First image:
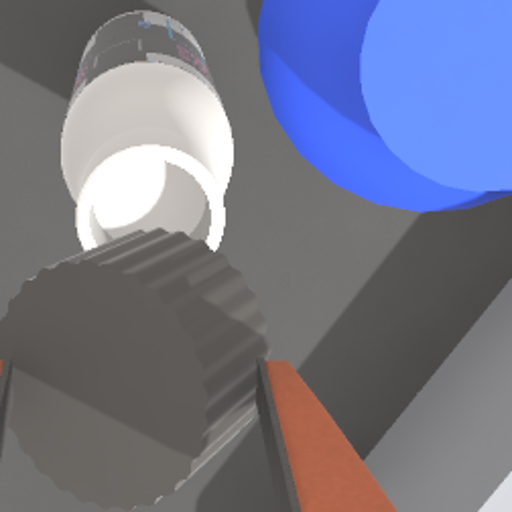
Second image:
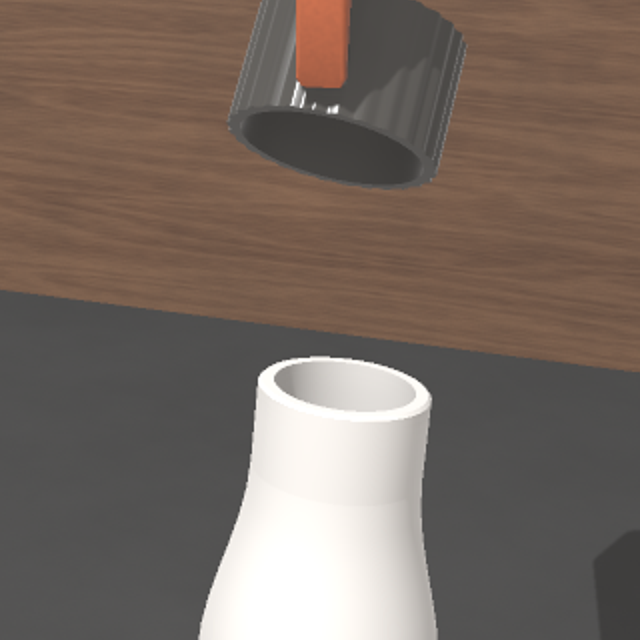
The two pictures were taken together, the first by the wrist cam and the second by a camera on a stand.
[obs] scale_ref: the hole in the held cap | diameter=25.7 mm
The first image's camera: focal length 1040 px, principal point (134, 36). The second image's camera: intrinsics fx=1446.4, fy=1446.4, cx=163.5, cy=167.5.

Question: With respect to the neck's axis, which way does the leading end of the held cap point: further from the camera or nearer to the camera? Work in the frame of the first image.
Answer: further
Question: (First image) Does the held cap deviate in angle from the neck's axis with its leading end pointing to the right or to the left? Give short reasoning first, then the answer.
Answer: Leading end at (167, 338)
10 mm back along its center line: (130, 362)
If it were straight, that would be at (170, 374)
The difference has a component of 39.2 px to the left
At about 8.07 px/mm, that's 39.2 / 8.07 = 4.9 mm
Its tail end leans asin(4.9 / 10) = 29° that way, so its leading end points to the right
So: right
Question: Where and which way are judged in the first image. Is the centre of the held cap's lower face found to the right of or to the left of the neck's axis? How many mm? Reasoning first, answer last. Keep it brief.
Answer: Leading end at (167, 338), neck at (150, 218)
Gap along the axis ≈ 33.9 mm
Pushed straight on, it lands at (160, 247)
Its miss has a component of 8.6 px to the right
Scale that way ≈ 6.08 px/mm
Offset = 8.6 / 6.08 = 1.4 mm
So: right, 1.4 mm
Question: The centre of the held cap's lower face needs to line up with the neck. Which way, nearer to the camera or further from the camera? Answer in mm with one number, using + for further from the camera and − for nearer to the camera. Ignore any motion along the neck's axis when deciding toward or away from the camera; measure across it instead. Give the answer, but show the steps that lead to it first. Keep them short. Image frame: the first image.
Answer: The first image: leading end at (167, 338), neck at (150, 218)
The second image: leading end at (330, 149), neck at (344, 385)
Let g be the gap along the axis, d the offset away from the first image's camera, and s the offset to the right in the first image
s ≈ 1.4 mm
In the first image it looks 15.8 mm out along the axis: 0.32 g + 0.95 d - 0.01 s = 15.8
In the second image it looks 31.5 mm out along the axis: 0.94 g + 0.01 d - 0.33 s = 31.5
Solving: g = 33.9 mm, d = 5.2 mm
So: -5.2
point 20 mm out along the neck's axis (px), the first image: (152, 263)
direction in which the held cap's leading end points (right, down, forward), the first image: [0.49, -0.04, 0.87]
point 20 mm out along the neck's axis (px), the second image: (358, 249)
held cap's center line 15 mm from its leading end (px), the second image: (356, 50)
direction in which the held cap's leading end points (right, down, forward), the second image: [-0.27, 0.92, -0.27]
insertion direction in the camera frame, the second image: [-0.07, 0.98, 0.20]
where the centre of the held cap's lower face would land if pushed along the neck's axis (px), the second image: (307, 383)
